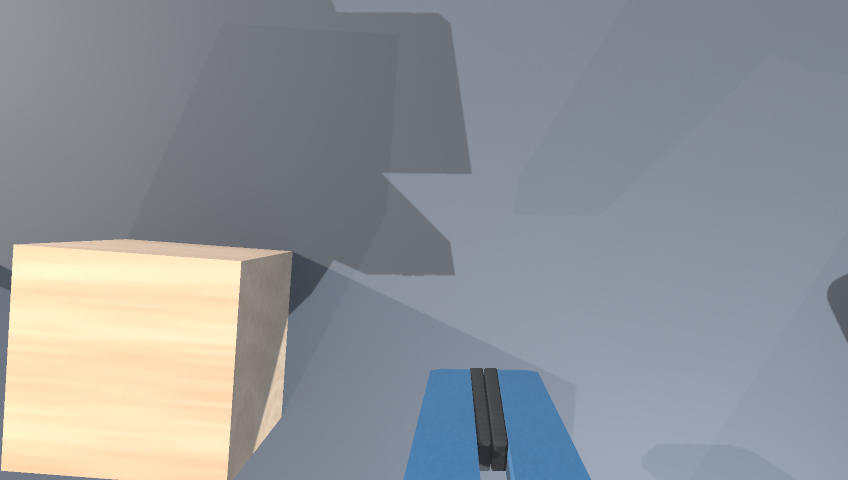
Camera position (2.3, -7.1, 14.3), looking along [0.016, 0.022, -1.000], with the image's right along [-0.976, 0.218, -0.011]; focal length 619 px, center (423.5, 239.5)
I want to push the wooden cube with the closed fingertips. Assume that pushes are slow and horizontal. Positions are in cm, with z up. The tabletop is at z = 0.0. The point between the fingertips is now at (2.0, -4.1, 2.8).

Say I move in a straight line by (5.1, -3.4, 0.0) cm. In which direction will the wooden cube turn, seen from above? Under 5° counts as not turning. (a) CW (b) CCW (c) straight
b

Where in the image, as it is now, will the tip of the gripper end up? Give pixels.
(176, 264)

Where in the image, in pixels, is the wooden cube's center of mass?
(168, 344)

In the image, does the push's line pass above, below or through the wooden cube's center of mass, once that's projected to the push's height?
Above it

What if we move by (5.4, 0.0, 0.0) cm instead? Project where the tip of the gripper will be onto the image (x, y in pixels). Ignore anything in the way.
(203, 441)

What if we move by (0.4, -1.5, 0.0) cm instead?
(444, 303)

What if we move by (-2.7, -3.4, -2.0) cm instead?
(561, 179)

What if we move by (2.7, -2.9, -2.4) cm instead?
(328, 253)
